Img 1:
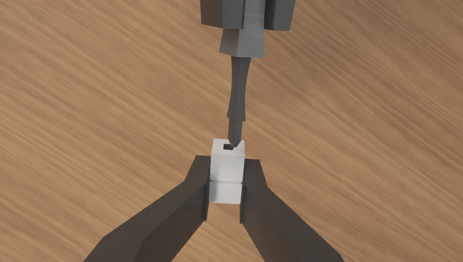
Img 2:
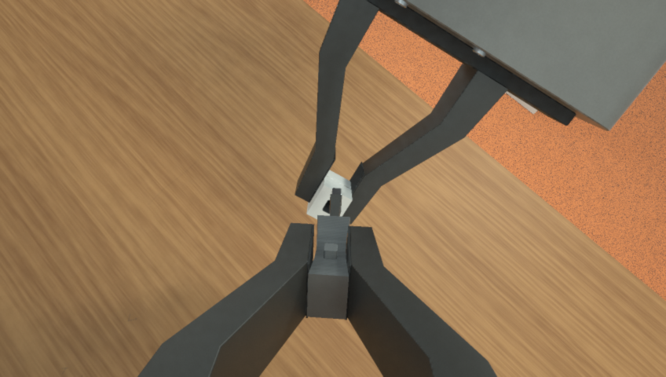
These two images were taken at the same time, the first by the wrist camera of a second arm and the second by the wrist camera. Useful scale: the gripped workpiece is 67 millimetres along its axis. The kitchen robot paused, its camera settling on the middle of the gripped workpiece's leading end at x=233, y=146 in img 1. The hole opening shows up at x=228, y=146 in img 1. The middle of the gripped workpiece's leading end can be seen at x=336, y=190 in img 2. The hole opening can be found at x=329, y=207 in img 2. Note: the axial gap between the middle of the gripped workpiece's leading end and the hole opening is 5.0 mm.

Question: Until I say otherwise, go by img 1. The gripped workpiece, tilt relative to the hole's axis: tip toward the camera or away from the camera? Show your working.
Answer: Tip at x=233, y=146
30 mm back along its center line: x=240, y=67
If it were straight, that would be at x=239, y=68
The difference has a component of 1.6 px away from the camera
At about 0.61 px/mm, that's 1.6 / 0.61 = 2.6 mm
Its back end leans asin(2.6 / 30) = 5° that way, so its tip points toward the camera
=> toward

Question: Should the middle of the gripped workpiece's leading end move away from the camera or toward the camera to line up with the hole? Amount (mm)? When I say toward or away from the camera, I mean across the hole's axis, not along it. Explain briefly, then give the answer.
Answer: Img 1: tip at x=233, y=146, hole at x=228, y=146
Img 2: tip at x=336, y=190, hole at x=329, y=207
Let g be the gap along the axis, d the offset away from img 1's camera, and s the offset to the right in img 1
s ≈ 2.1 mm
In img 1 it looks 0.3 mm out along the axis: 0.9 g + 0.44 d = 0.3
In img 2 it looks -6.6 mm out along the axis: 0.39 g + 0.8 d - 0.45 s = -6.6
Solving: g = 5.0 mm, d = -9.5 mm
=> 9.5 mm away

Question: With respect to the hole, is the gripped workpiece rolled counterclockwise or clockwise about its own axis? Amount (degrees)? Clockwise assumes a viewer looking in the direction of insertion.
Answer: 27 degrees counterclockwise

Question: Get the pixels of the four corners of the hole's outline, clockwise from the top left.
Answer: x=223, y=143, x=233, y=144, x=233, y=150, x=223, y=149

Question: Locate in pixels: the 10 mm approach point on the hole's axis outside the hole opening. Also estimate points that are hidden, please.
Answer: x=230, y=124

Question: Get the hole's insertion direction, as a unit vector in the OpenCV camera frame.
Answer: [-0.07, 0.91, 0.40]

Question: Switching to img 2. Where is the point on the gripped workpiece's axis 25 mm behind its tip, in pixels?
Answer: x=334, y=221

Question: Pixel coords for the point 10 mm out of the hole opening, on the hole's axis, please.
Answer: x=329, y=217

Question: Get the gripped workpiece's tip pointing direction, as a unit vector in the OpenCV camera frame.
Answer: [0.05, -0.44, 0.90]

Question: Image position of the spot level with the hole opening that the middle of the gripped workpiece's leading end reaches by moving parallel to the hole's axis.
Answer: x=336, y=186

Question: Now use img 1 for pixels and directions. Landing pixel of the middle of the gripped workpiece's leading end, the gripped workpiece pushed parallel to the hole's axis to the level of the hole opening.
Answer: x=232, y=157

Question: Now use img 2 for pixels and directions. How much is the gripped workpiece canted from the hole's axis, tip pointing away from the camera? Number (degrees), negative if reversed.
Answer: -4
